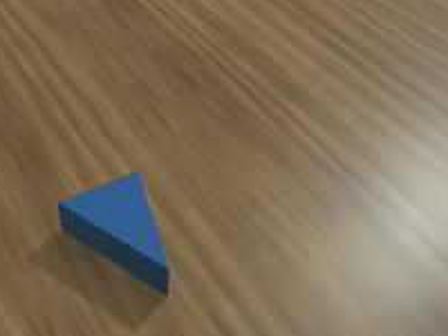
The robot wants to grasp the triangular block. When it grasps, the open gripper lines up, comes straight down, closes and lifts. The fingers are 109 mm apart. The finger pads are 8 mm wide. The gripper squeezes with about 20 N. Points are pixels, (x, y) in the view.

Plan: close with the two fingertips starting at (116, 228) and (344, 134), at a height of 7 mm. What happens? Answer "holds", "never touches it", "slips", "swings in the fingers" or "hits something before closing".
hits something before closing
